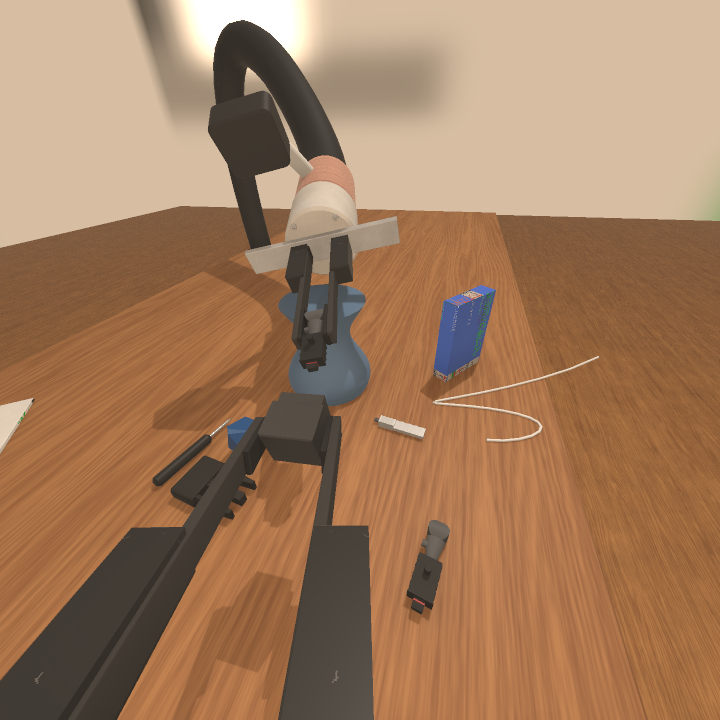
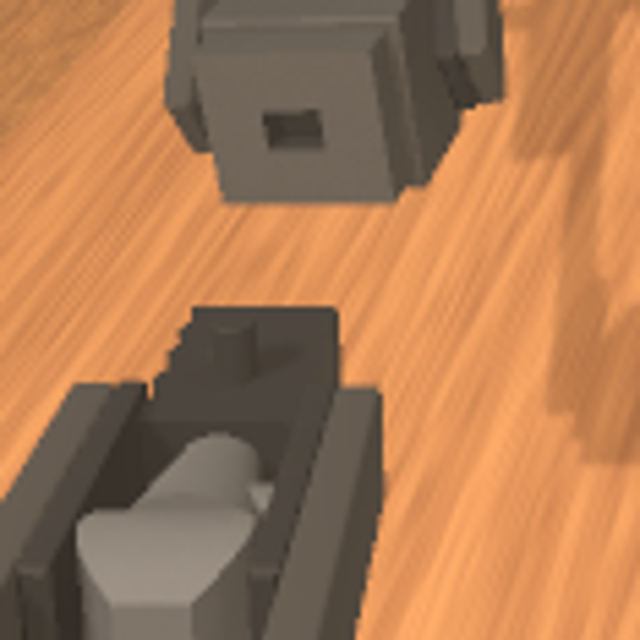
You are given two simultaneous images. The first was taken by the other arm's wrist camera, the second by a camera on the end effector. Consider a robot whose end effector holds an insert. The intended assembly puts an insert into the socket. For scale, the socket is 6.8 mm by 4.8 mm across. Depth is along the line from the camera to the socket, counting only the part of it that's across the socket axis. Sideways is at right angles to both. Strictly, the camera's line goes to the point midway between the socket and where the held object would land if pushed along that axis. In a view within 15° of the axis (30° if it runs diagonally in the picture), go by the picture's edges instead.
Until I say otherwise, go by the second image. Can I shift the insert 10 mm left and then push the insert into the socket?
No. Tilt the insert's rear end 5 degrees left and 12 degrees away from the camera, pivoting on its leading end. Roll it 6 degrees counterclockwise, as seen from its rear end. Then make that move, and slide it straight in.
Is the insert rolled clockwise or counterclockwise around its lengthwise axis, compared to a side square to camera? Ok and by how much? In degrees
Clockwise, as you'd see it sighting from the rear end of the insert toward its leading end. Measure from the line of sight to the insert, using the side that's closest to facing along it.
Hard to tell from this view: somewhere between 0 degrees and 29 degrees counterclockwise. A closer look or another angle would help.
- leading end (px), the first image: [312, 369]
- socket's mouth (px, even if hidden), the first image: [307, 405]
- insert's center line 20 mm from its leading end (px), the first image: [314, 343]
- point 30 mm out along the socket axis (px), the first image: [323, 361]
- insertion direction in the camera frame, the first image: [-0.17, 0.71, -0.68]
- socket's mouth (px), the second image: [293, 130]
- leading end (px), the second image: [276, 322]
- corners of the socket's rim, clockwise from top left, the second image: [261, 111], [319, 110], [326, 149], [268, 149]
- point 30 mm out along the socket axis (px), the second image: [185, 269]
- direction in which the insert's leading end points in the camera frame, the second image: [0.02, -0.29, 0.96]
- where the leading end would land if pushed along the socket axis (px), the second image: [367, 181]
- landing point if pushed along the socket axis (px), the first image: [295, 412]
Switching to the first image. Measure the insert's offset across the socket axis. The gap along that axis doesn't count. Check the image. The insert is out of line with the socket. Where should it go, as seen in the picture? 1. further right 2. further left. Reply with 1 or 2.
1
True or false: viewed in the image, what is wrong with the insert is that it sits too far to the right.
False
